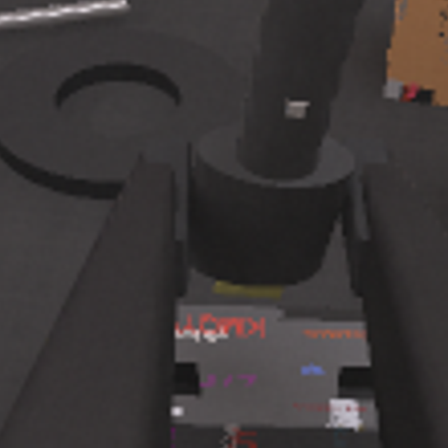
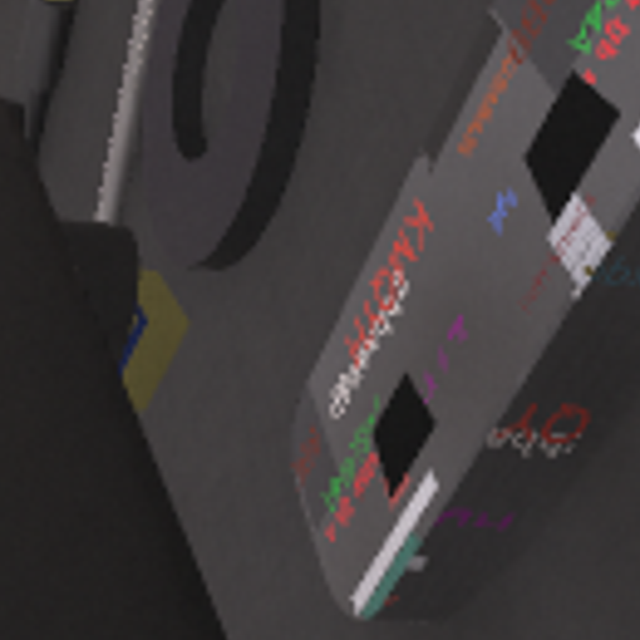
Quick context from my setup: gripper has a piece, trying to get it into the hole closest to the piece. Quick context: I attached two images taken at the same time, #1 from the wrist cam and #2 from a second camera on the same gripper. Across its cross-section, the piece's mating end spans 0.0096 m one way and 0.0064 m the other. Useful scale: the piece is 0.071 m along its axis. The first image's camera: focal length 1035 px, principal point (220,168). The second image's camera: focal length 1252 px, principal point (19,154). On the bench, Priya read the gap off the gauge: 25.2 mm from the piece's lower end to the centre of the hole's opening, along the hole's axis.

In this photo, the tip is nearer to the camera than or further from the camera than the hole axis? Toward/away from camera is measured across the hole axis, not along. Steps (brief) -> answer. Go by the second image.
The second image: tip at (155,336), hole at (400,432)
The first image: tip at (246,278), hole at (171,378)
Let g be the gap along the axis, d the offset away from the second image's camera, and s the offset downward in the second image
s ≈ -5.8 mm
In the second image it looks 17.9 mm out along the axis: 0.88 g + 0.47 d + 0.01 s = 17.9
In the first image it looks 10.5 mm across the axis (right is positive): -0.7 d - 0.72 s = 10.5
Solving: g = 25.2 mm, d = -9.0 mm
Final answer: nearer

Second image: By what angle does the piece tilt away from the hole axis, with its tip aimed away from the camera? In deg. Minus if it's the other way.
10
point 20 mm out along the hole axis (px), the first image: (172,290)
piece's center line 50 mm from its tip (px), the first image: (312,7)
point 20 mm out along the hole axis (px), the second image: (177,413)
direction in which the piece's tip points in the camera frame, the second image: [0.93, 0.09, 0.35]
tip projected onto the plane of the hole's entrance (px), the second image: (459,365)
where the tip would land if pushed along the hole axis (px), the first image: (237,391)
